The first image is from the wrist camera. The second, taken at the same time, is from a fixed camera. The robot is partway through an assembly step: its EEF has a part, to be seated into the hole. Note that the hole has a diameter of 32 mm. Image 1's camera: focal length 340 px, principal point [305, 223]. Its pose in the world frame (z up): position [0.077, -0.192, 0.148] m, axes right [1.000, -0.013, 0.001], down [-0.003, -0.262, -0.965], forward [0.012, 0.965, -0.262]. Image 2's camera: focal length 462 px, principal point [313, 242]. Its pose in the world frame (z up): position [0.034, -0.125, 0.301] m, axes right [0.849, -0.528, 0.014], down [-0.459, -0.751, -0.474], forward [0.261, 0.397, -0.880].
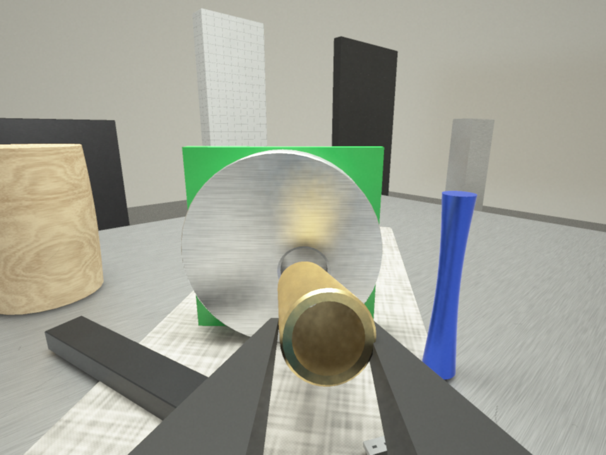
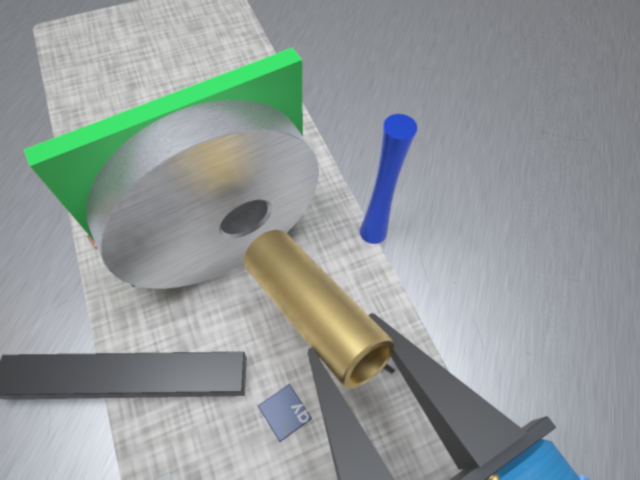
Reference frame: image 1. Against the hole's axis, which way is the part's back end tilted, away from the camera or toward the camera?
toward
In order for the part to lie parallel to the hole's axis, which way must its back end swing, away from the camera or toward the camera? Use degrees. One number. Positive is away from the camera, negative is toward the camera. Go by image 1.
16
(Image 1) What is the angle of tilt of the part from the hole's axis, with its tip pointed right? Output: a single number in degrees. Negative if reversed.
-5
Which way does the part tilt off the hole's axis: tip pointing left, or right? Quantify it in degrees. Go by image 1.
left, 5°
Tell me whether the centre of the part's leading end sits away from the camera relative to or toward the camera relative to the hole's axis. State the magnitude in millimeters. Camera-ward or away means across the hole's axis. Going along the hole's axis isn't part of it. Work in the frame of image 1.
toward, 1 mm
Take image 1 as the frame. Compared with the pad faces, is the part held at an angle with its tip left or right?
left
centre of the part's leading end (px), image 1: [304, 288]
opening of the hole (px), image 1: [303, 271]
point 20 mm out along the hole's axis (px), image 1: [303, 284]
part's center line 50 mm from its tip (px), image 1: [313, 307]
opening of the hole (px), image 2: [246, 219]
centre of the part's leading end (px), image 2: [267, 252]
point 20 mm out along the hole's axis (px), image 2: [261, 244]
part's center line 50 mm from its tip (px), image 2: [316, 306]
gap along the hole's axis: 27 mm
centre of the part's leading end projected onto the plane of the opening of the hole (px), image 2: [247, 218]
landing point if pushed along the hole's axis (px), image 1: [305, 270]
